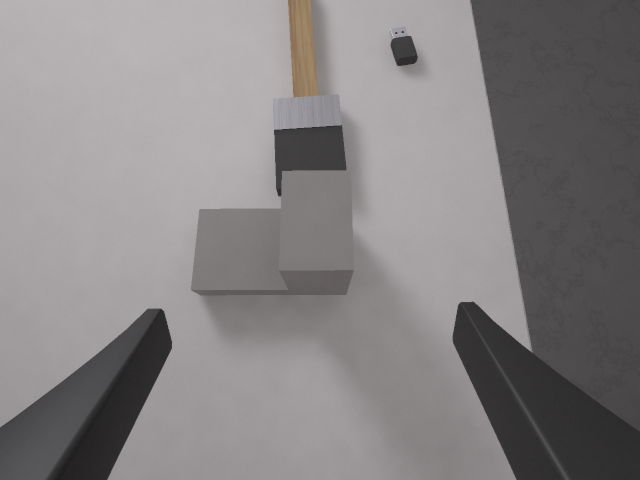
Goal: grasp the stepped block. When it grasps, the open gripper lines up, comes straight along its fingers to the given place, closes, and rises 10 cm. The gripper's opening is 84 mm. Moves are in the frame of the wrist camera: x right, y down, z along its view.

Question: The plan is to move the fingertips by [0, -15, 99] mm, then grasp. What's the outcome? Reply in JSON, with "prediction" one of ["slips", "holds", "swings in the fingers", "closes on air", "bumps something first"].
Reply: {"prediction": "holds"}

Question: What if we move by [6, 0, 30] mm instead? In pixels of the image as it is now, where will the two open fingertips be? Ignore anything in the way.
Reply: [215, 308] and [441, 303]

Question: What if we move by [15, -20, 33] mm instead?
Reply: [242, 255] and [463, 250]

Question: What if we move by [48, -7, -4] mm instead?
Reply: [331, 304] and [629, 298]

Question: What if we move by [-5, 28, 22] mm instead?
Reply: [180, 391] and [418, 387]
